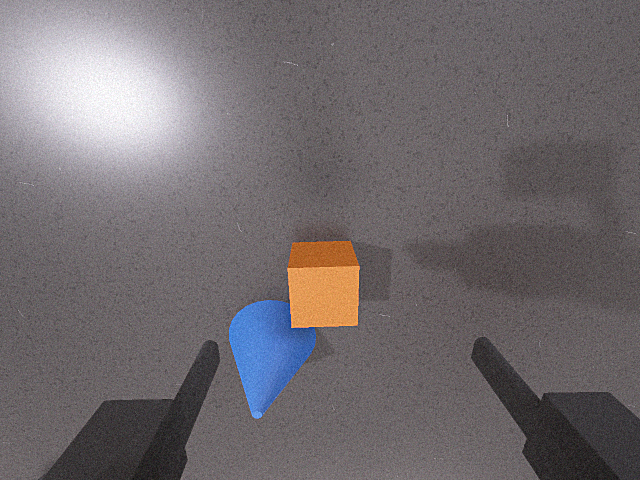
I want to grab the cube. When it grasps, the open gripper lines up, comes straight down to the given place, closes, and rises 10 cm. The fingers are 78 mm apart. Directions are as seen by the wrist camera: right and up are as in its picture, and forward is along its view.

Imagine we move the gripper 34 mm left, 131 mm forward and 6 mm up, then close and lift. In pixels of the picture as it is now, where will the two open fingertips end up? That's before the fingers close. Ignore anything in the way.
(235, 277) and (337, 276)

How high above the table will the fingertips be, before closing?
17 mm

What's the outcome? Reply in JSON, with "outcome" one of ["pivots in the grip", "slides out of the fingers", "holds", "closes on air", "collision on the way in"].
{"outcome": "collision on the way in"}

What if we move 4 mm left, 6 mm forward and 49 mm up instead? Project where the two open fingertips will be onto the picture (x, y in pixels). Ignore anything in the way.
(213, 194) and (451, 193)

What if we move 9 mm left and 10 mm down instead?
(191, 385) and (444, 381)

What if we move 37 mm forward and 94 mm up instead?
(249, 102) and (426, 103)

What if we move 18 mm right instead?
(277, 352) and (529, 349)

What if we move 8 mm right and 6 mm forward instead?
(250, 344) and (486, 341)

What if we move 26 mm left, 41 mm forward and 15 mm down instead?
(195, 349) and (367, 347)

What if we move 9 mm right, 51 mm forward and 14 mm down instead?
(276, 338) and (435, 336)
